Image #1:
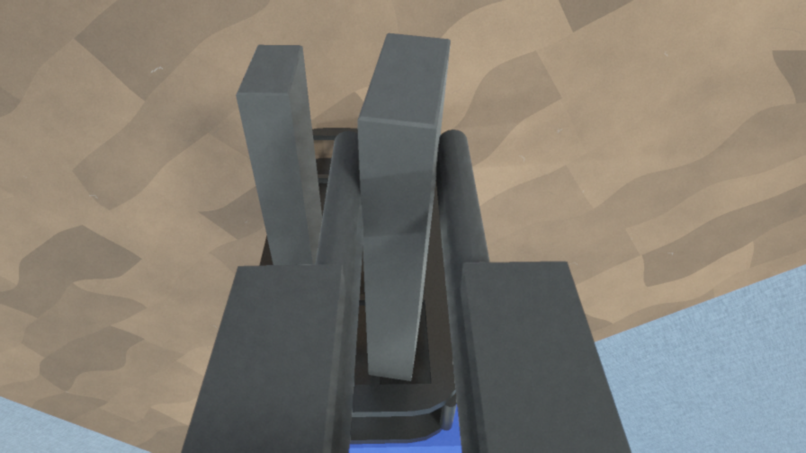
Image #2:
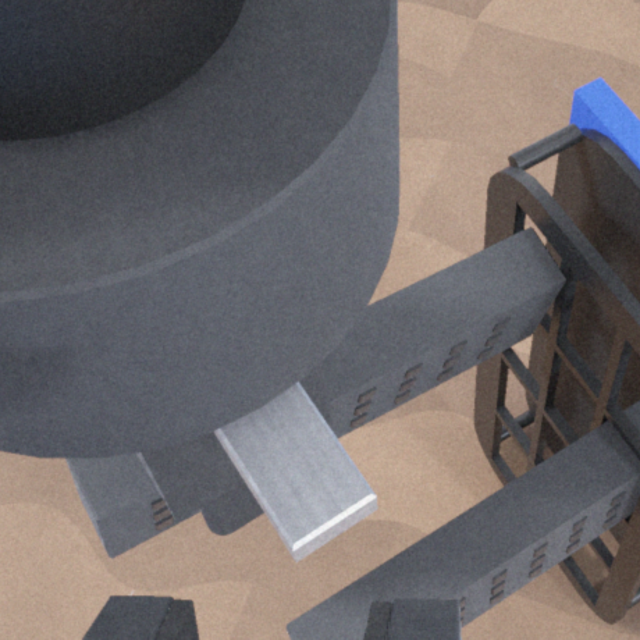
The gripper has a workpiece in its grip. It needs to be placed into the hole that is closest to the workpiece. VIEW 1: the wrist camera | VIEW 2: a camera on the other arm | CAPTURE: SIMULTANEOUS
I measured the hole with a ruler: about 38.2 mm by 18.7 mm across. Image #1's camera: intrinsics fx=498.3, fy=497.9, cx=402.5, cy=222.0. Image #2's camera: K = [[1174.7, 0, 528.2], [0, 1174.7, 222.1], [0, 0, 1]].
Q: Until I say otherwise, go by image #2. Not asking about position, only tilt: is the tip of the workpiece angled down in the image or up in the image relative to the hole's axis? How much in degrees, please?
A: down, 2.3°
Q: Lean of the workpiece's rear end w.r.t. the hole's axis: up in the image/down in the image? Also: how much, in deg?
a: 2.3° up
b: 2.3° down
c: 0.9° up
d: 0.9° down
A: a
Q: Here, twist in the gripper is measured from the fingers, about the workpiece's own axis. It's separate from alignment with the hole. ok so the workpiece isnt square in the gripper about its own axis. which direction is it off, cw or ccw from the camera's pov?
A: cw
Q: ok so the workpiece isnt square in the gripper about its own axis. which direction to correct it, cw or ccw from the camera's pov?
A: ccw
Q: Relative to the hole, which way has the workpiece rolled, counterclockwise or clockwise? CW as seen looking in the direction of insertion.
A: clockwise
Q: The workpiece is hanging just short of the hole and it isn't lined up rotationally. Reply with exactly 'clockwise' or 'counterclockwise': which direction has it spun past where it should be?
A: clockwise
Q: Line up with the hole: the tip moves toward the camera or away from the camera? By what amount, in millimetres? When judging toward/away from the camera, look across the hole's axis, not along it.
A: away, 1 mm
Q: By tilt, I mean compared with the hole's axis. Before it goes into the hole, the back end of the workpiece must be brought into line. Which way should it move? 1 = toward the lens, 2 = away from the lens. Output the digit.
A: 2
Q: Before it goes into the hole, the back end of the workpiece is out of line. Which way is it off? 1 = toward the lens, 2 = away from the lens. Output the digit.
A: 1
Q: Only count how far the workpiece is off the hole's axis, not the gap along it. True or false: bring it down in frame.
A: False
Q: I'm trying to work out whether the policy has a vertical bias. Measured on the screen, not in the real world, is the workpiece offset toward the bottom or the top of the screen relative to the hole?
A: Bottom
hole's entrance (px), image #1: [403, 339]
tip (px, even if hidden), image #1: [397, 335]
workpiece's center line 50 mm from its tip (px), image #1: [400, 255]
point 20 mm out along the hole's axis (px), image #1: [405, 307]
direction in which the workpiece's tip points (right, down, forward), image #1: [-0.03, 0.67, 0.74]
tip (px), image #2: [533, 282]
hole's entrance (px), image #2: [533, 270]
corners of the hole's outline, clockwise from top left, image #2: [516, 201], [561, 258], [548, 334], [508, 282]
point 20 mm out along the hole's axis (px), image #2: [466, 308]
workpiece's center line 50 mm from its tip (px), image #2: [356, 372]
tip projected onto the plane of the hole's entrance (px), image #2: [539, 279]
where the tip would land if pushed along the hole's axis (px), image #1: [396, 338]
